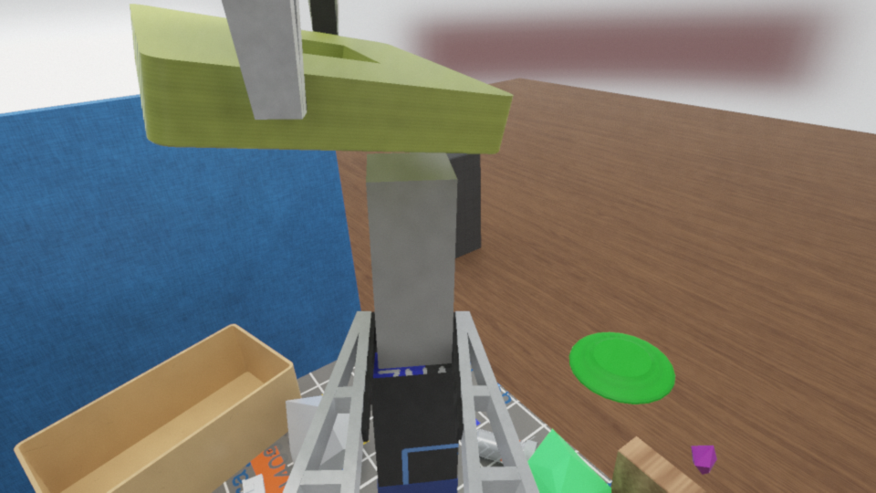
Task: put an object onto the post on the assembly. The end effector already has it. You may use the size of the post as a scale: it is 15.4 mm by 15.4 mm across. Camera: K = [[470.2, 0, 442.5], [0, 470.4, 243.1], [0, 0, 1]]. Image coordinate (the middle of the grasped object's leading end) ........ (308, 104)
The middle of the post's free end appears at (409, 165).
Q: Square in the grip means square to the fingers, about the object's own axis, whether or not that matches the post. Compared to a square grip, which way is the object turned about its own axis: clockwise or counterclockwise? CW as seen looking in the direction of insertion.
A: Counterclockwise

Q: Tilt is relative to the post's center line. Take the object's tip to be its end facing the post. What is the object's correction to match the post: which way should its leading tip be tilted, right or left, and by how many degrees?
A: Right, 10 degrees

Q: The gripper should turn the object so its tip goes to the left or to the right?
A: So the tip goes to the right.

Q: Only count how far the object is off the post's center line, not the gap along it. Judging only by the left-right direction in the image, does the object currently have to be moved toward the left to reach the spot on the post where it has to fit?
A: No

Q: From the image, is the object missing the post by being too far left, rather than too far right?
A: Yes

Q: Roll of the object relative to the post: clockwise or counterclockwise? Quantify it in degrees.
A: 23 degrees counterclockwise
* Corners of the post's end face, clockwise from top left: (367, 153), (445, 151), (457, 179), (365, 182)
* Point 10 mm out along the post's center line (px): (408, 110)
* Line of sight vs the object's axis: 77 degrees
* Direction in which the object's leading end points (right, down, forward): [-0.19, 0.88, 0.44]
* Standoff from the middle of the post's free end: 11.1 mm
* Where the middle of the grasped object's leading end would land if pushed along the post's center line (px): (316, 167)
